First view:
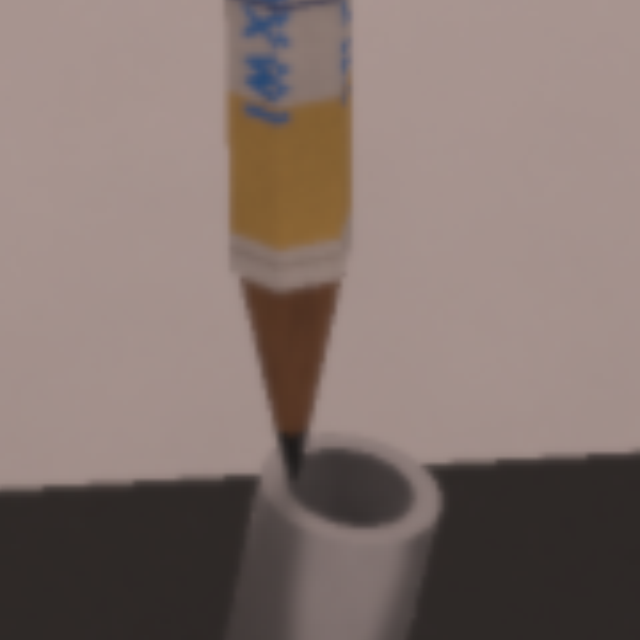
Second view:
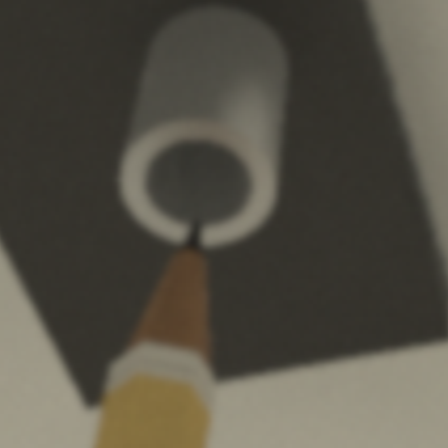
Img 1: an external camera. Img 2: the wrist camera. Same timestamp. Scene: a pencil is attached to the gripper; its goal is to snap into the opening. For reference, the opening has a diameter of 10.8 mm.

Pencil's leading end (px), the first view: (292, 475)
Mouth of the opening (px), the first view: (350, 487)
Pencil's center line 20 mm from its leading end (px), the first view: (290, 253)
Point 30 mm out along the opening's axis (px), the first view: (425, 164)
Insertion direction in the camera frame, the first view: [-0.13, 0.68, 0.72]
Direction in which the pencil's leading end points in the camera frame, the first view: [0.05, 0.74, 0.67]
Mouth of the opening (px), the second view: (198, 184)
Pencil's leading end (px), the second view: (196, 224)
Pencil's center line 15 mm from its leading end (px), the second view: (172, 339)
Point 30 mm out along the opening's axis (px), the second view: (166, 386)
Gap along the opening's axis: 0.2 mm
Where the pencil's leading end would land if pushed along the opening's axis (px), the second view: (197, 223)
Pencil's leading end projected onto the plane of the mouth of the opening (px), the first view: (292, 478)
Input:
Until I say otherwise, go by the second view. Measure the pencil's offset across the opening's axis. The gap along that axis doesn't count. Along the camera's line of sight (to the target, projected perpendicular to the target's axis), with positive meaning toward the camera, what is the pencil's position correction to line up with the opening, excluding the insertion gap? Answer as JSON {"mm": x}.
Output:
{"mm": 4.8}
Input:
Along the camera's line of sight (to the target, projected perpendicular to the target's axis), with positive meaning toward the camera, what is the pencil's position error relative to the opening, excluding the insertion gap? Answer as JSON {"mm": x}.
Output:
{"mm": -4.8}
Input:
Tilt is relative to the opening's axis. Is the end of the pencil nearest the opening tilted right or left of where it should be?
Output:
right
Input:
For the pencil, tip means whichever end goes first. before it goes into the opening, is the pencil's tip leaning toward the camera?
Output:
yes
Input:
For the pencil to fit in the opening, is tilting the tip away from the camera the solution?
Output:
Yes
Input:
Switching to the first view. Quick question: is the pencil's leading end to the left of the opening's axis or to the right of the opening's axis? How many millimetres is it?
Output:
Left, 4.8 mm
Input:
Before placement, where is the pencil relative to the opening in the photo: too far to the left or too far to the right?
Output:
It's too far to the left.
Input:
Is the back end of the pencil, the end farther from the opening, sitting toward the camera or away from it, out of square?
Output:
Away from it
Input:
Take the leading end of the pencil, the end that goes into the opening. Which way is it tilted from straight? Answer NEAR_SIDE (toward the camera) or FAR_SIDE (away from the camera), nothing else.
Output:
NEAR_SIDE
